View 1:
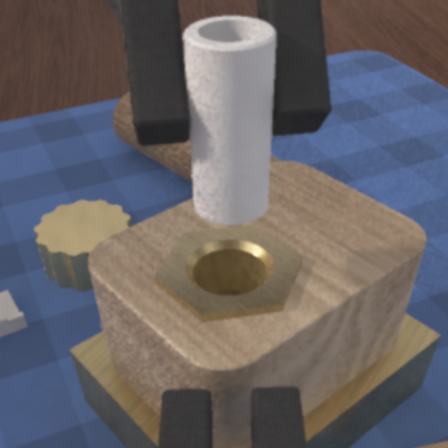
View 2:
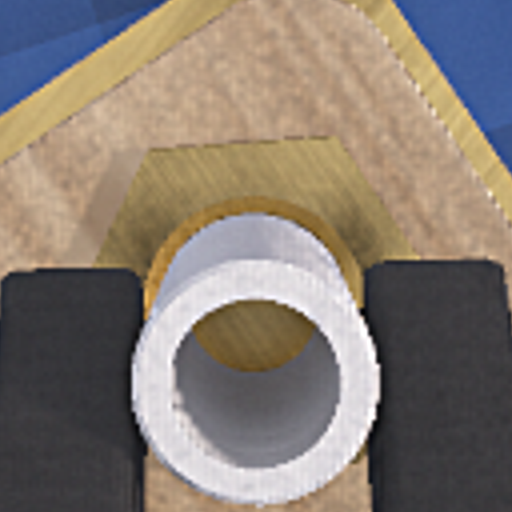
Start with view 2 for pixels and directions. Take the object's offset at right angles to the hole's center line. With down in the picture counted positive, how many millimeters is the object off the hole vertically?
-2.5 mm
